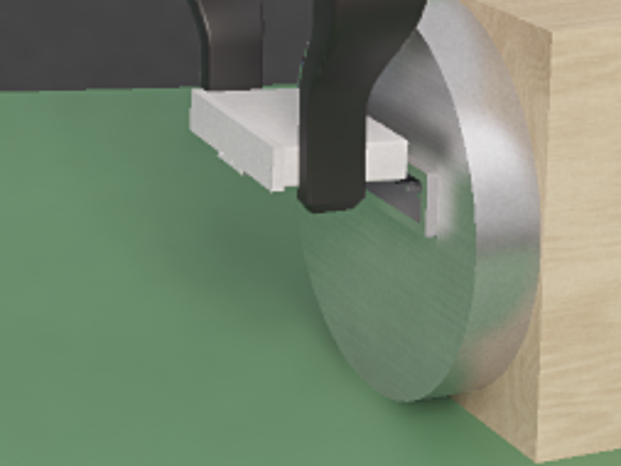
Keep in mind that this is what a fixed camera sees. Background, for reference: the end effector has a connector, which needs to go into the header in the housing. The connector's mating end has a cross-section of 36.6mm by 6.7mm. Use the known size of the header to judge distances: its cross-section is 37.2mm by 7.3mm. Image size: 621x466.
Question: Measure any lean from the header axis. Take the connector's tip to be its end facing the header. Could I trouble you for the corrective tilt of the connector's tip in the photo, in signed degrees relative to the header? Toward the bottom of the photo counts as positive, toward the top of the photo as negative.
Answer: -3°
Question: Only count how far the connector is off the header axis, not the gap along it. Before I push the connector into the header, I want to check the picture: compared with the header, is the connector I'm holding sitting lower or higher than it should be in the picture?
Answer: higher
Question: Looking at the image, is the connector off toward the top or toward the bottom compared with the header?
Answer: It's off toward the top of the image.
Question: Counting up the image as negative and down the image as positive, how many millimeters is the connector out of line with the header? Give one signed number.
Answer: -7.0 mm
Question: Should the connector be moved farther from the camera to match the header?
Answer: Yes
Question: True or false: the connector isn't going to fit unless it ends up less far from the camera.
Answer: False
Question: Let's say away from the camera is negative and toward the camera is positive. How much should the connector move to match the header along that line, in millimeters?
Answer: -2.3 mm
